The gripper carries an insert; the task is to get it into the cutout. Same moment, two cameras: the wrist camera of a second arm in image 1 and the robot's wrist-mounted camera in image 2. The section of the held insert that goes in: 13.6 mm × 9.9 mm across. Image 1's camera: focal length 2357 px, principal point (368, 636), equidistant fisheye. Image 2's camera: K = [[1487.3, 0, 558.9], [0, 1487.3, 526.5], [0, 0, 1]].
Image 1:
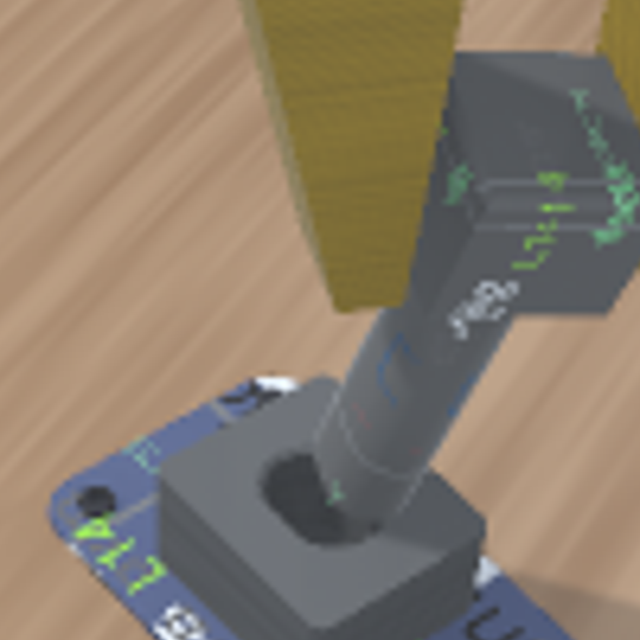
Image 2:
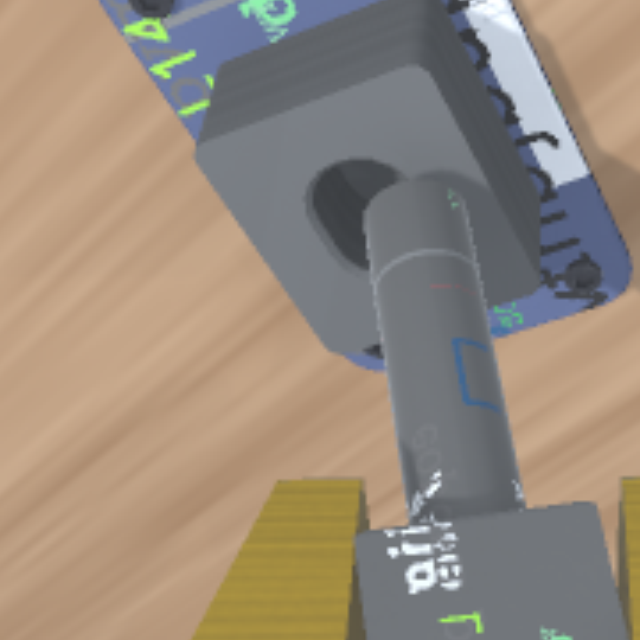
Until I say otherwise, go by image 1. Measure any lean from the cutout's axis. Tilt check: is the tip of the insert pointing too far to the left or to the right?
left

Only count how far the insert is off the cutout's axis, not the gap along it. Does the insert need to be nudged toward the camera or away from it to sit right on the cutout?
Toward it

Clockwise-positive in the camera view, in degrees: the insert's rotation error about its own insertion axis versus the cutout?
23.0°

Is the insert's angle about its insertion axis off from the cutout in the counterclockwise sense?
No.

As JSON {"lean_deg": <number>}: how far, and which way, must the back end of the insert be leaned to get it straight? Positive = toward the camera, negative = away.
{"lean_deg": -4.8}

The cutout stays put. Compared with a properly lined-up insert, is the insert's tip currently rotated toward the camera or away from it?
The tip is rotated 4.8° away from the camera.

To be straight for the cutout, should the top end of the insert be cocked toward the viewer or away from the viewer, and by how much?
Away from the viewer, 4.8°

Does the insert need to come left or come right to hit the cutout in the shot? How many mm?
Left, 4 mm

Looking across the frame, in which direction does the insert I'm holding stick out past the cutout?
To the right.
